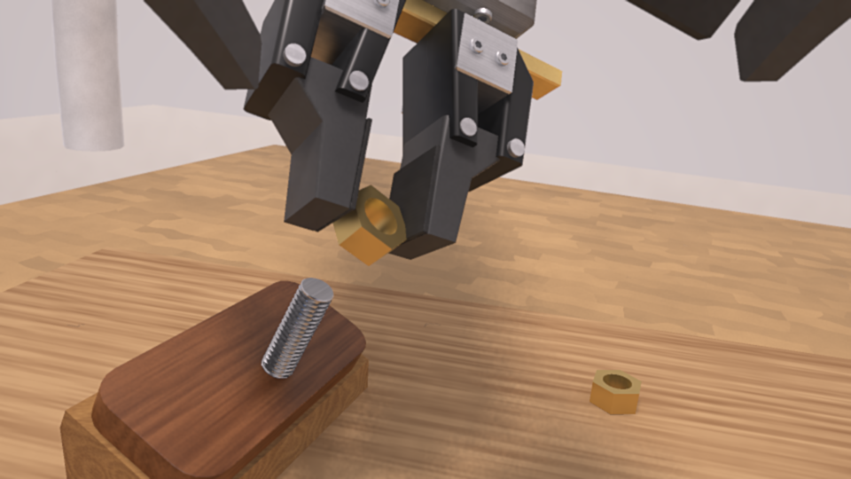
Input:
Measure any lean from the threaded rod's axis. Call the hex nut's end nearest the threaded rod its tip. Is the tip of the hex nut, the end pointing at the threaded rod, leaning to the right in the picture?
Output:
No

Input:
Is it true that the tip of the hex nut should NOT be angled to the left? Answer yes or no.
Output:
yes

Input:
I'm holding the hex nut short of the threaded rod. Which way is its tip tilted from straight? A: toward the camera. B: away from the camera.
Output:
B

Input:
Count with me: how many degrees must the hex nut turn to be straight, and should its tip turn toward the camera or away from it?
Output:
9 degrees, toward the camera.

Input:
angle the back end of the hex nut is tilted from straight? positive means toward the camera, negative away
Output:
+9°

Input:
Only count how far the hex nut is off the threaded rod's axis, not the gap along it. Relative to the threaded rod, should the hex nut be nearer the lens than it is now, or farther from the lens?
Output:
Farther

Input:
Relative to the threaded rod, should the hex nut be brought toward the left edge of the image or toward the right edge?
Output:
It should be brought toward the left edge.

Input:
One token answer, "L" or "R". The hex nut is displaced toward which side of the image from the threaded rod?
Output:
R
